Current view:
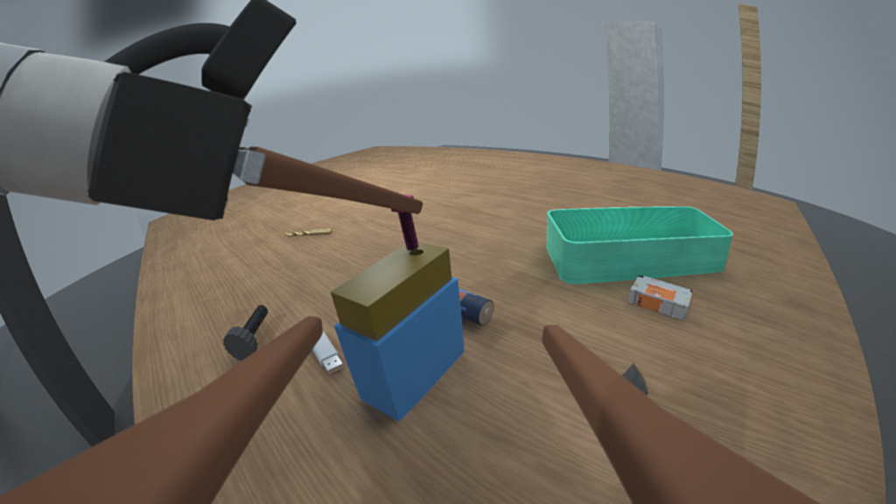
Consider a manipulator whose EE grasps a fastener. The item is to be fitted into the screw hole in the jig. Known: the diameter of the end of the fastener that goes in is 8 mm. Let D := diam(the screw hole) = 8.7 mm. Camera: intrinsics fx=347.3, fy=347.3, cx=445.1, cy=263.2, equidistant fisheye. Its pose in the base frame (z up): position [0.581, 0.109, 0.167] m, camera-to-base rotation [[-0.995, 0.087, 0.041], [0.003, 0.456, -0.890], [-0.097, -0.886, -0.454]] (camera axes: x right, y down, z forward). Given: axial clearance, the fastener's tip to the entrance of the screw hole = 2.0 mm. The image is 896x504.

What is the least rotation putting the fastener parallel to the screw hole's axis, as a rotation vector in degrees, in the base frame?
[6, -3, 0]

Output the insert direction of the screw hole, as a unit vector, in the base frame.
[0.00, 0.00, -1.00]

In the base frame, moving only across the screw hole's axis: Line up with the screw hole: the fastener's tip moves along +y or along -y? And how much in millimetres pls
+y, 2.8 mm

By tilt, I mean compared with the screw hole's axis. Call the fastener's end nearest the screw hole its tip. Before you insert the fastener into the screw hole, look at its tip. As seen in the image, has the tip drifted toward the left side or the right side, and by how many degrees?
The right side, 4 degrees

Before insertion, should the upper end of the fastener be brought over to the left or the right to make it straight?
right

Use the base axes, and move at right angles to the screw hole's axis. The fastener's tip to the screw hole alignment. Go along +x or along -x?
-x

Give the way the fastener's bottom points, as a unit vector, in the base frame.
[-0.06, -0.10, -0.99]

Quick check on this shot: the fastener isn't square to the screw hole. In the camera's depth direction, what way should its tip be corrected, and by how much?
Toward the camera, 5°

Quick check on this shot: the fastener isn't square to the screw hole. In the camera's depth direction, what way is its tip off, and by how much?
Away from the camera, 5°

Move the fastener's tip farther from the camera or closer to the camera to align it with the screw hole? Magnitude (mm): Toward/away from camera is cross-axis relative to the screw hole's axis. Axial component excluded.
Closer, 3.1 mm
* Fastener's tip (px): (412,247)
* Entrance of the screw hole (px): (416,252)
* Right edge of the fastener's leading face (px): (419,246)
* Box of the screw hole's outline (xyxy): [409, 249, 423, 255]
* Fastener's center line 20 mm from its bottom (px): (405,217)
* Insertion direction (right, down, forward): [0.10, 0.89, 0.45]
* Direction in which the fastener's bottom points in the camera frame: [0.15, 0.83, 0.54]
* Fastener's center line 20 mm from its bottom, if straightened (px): (408,216)
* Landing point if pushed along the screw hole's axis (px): (413,250)
